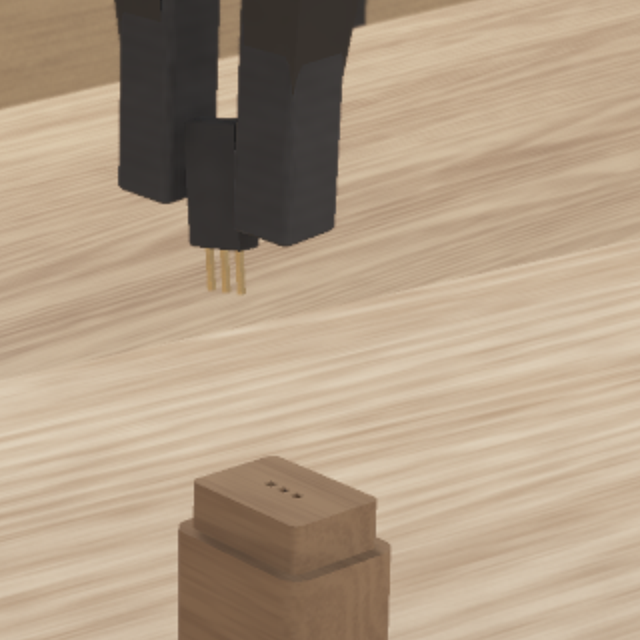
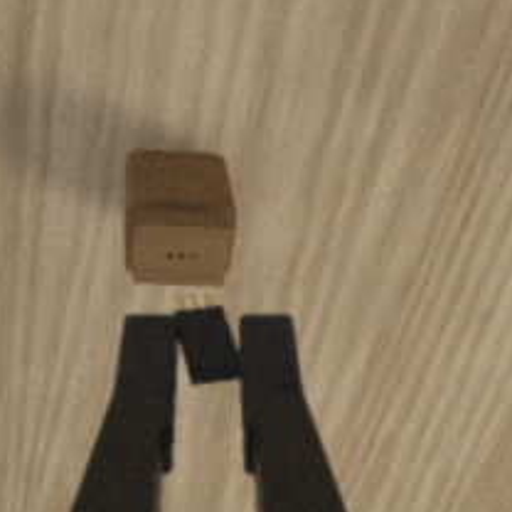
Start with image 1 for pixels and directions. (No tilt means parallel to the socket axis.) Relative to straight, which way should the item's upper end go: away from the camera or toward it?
Its upper end should go toward the camera.

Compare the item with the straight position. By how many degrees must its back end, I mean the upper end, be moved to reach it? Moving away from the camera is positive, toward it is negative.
-7°

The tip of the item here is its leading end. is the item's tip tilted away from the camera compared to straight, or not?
no

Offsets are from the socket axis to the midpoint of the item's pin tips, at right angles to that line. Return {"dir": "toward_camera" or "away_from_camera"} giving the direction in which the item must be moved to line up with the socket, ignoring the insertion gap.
{"dir": "away_from_camera"}

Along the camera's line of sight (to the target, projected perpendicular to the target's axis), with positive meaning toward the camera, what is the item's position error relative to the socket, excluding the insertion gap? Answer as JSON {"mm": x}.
{"mm": 8}

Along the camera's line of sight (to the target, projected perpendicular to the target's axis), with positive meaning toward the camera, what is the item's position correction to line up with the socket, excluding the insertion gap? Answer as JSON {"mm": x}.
{"mm": -8}

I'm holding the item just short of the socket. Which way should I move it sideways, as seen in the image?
Right.

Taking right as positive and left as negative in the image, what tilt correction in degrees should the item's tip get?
-3°
